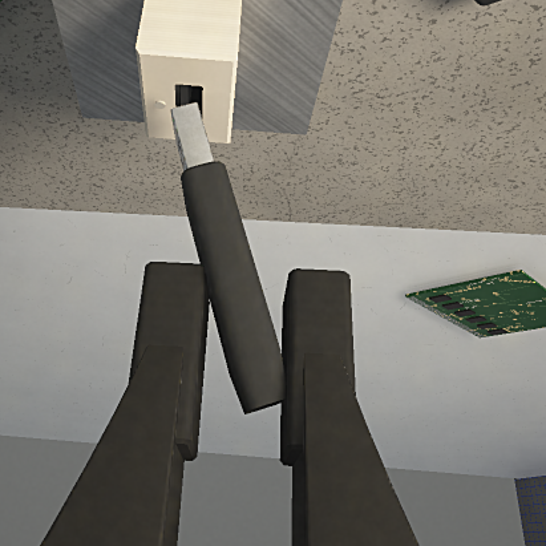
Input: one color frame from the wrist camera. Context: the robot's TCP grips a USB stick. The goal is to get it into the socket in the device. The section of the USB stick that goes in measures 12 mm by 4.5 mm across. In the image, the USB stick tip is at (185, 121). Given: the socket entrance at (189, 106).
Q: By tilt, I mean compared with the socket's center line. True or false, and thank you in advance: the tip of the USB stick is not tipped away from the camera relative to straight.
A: True
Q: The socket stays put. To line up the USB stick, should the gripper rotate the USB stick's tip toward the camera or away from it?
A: Rotate the tip 5° away from the camera.
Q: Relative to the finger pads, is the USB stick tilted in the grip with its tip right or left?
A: left
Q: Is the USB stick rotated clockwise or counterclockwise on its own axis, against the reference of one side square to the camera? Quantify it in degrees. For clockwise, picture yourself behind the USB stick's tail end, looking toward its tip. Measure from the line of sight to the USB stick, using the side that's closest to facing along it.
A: clockwise, 4°
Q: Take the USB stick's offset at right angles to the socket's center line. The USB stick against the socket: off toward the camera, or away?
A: toward the camera
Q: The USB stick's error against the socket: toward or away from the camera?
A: Toward
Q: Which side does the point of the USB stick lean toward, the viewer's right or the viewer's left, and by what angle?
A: The viewer's left, 20°
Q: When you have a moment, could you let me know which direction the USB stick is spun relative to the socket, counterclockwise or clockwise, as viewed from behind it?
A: Counterclockwise
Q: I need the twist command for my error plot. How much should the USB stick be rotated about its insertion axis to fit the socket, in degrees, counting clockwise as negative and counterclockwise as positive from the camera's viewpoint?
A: -3°
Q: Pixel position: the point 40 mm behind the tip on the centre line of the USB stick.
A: (252, 361)
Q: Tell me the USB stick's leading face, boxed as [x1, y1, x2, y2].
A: [169, 101, 199, 139]
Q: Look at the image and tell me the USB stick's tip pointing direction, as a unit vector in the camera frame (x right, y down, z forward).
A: [-0.28, -0.87, 0.41]
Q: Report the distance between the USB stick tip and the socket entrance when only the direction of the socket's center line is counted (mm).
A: 6.6 mm
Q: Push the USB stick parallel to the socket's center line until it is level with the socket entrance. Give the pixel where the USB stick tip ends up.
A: (189, 90)
